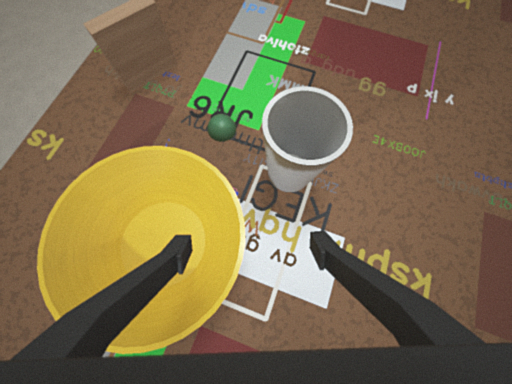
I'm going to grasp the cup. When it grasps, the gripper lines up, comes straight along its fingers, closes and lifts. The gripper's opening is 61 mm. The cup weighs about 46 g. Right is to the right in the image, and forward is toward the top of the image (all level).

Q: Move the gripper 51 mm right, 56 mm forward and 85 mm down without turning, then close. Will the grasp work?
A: No.

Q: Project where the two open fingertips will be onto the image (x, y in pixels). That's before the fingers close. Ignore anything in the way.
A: (274, 190) and (339, 189)

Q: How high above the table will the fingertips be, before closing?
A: 14 mm

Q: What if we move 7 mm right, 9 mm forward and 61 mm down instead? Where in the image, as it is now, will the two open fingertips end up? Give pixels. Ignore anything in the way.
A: (221, 240) and (300, 238)

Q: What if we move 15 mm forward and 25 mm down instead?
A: (203, 222) and (299, 220)
